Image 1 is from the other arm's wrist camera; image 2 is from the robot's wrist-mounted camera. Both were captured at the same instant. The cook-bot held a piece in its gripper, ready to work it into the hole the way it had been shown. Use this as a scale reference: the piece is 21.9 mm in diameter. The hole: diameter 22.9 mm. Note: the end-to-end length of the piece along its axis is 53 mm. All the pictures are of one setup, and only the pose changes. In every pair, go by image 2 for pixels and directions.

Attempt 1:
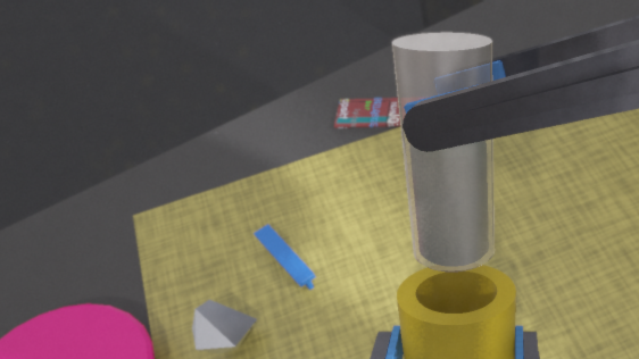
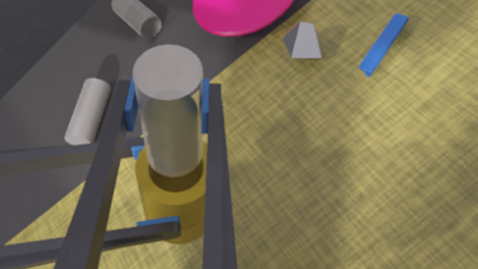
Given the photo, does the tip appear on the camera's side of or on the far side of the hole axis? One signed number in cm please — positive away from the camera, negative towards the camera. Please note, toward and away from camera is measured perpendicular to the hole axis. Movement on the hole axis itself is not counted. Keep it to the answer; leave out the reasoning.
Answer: 0.00

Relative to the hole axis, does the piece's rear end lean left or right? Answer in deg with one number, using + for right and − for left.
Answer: 0

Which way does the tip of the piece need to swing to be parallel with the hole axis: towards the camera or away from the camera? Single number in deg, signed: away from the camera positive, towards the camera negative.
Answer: 0
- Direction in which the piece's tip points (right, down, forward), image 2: [-0.02, 0.59, 0.81]
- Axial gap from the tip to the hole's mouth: 1.18 cm

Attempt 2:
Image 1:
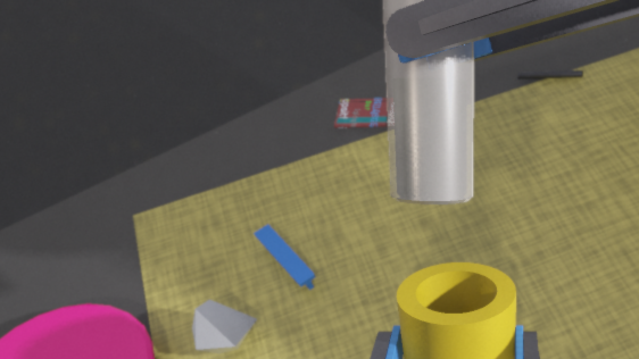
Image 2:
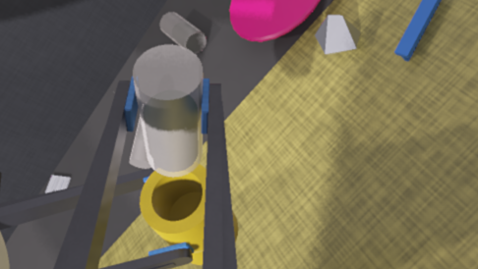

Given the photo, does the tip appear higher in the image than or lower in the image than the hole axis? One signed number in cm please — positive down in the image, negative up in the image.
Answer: -0.70

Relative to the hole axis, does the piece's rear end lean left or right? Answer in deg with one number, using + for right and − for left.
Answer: 16

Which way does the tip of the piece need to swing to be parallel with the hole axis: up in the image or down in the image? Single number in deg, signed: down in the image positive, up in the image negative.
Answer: -1
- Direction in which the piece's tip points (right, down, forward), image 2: [-0.02, 0.59, 0.81]
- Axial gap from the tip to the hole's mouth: 2.42 cm

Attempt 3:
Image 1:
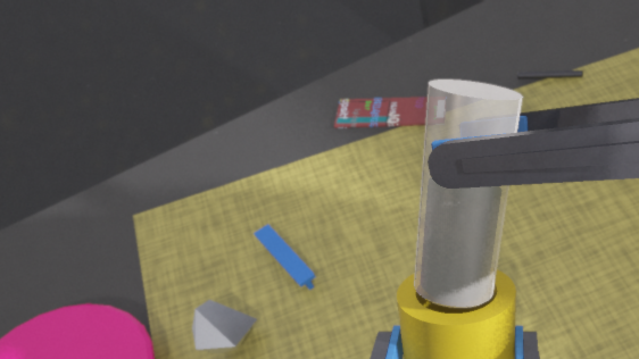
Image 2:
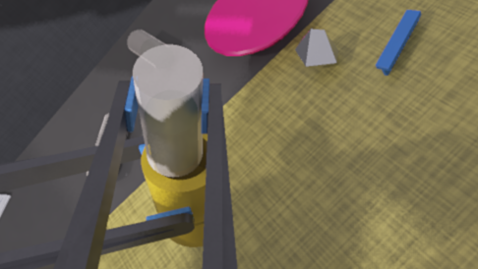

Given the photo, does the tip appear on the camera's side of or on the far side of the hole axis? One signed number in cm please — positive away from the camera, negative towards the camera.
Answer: 0.07

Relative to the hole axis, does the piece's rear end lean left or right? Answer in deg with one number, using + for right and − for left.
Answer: 4

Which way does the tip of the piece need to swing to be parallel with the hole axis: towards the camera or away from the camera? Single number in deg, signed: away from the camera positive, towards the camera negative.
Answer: -8
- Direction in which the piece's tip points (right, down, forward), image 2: [-0.02, 0.59, 0.81]
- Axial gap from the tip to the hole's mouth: 0.20 cm

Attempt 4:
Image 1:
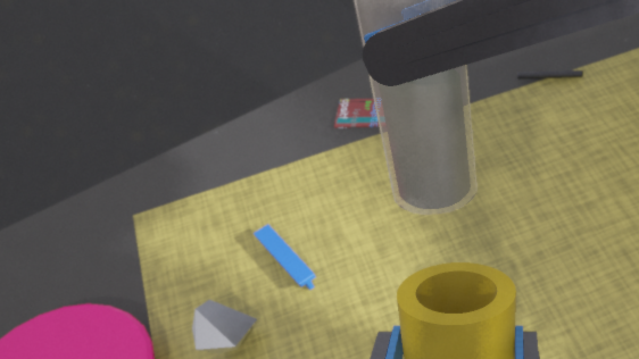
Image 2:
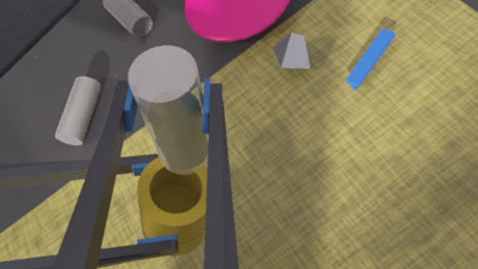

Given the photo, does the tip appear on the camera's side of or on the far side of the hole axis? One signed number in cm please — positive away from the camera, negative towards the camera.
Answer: 0.50

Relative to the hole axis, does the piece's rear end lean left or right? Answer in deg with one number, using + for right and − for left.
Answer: -10

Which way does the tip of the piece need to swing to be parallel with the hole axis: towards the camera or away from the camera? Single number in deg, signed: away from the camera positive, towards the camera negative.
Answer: 1
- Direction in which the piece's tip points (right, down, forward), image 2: [0.09, 0.56, 0.83]
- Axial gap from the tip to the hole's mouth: 2.73 cm
